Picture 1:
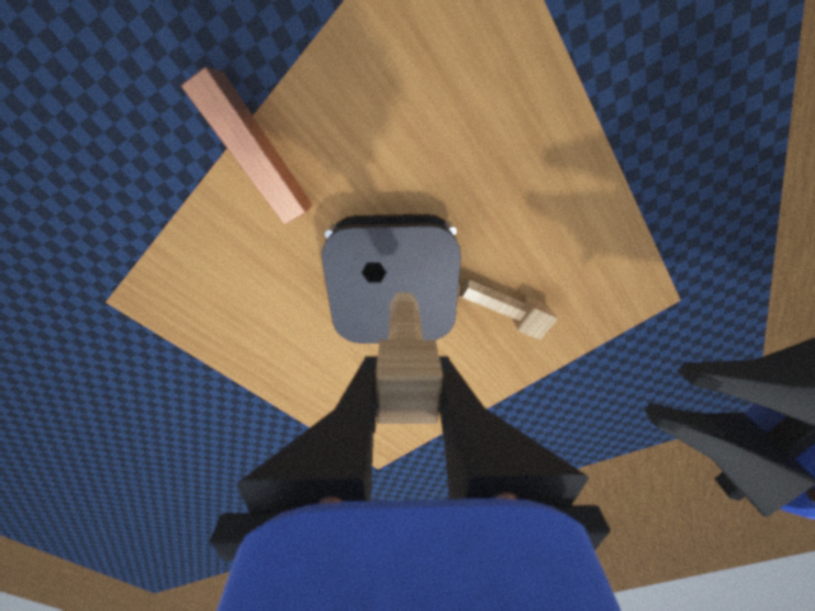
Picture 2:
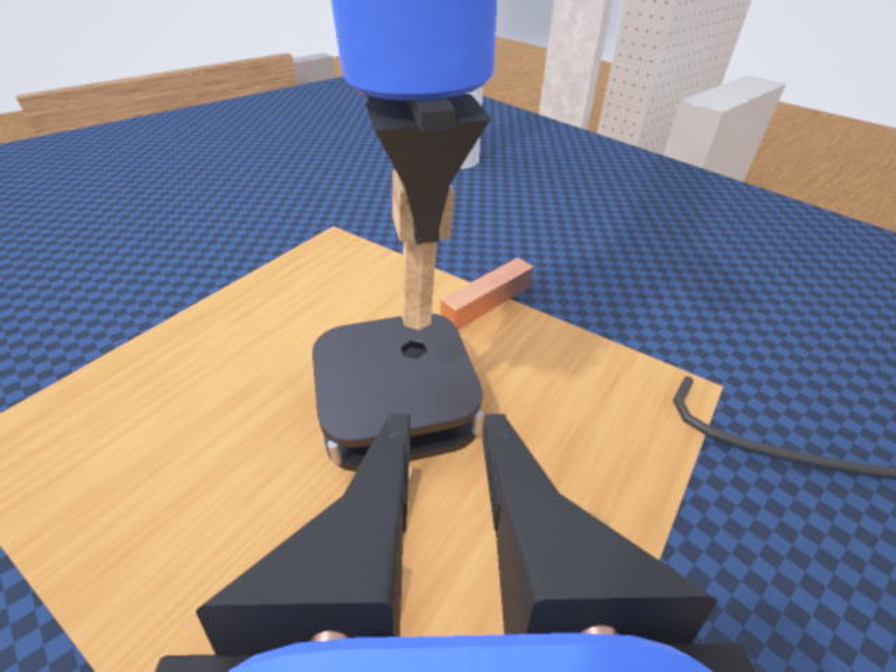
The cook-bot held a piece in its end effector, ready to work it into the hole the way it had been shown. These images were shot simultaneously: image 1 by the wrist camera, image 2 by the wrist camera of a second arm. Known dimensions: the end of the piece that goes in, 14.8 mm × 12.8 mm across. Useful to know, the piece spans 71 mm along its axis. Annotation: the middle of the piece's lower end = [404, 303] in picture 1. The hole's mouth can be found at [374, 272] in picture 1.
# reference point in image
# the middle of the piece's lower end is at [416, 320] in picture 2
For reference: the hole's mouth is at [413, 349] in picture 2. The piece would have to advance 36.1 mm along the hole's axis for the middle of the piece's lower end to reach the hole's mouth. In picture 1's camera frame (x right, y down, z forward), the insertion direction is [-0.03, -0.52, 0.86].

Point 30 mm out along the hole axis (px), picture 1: [370, 296]
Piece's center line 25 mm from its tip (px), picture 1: [405, 328]
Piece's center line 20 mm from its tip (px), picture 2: [417, 286]
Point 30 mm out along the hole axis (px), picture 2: [411, 307]
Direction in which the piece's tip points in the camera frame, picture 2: [-0.08, 0.75, 0.65]
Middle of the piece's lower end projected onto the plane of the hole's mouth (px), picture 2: [418, 371]
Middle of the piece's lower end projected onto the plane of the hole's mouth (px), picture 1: [402, 273]

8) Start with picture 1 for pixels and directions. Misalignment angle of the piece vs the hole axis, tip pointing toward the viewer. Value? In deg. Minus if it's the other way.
-4

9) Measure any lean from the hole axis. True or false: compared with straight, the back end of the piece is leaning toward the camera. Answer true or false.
true

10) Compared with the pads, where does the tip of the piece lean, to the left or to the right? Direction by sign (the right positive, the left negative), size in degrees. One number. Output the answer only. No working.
1
